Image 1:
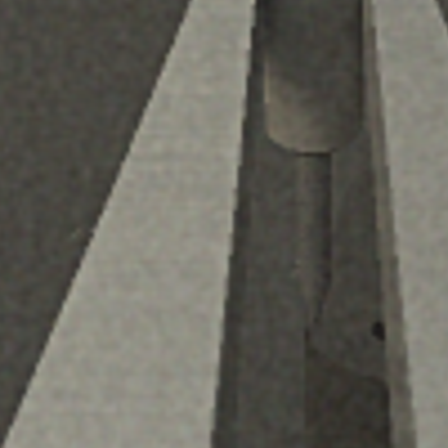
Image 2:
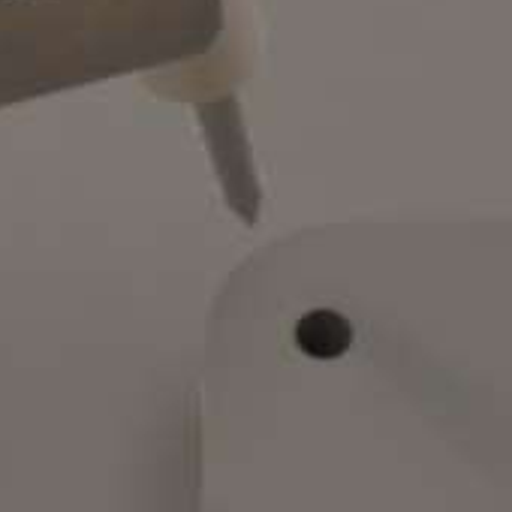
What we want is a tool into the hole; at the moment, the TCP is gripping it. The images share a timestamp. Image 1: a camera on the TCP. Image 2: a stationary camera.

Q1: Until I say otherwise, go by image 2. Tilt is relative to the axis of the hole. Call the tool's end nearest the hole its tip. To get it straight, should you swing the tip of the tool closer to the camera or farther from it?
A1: closer
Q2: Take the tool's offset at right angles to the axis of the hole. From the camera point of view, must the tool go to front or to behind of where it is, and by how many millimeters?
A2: To front, 7.8 mm
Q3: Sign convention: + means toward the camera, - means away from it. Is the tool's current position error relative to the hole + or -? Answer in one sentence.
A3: The error is -.
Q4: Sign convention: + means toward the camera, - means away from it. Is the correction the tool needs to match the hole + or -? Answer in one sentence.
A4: The correction is +.
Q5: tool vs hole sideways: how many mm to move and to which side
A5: 6.4 mm, right
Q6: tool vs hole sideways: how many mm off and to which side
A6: 6.4 mm, left
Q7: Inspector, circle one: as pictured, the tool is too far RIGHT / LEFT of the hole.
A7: Left
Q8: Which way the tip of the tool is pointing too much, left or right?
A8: It points too much to the right.
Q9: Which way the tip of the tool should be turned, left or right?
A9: It should be turned to the left.
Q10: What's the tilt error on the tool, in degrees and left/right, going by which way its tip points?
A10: 10° right
